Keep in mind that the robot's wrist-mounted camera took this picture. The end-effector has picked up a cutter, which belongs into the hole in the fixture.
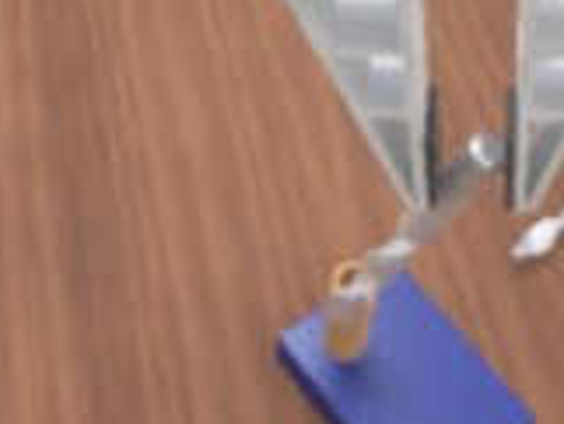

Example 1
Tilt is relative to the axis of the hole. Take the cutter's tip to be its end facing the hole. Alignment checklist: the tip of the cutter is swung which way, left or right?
left
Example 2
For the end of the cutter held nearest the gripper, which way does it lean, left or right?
right
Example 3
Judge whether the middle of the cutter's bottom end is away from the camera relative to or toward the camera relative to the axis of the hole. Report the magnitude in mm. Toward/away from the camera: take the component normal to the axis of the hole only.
Toward, 8 mm
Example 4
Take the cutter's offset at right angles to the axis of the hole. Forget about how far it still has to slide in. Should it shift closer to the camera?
No
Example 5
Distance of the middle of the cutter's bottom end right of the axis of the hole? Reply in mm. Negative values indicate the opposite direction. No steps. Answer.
-3
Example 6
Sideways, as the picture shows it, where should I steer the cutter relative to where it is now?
Further right
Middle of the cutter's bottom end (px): (337, 309)
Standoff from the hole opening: 1 mm
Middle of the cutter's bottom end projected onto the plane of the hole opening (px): (337, 311)
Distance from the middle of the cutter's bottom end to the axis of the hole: 9 mm
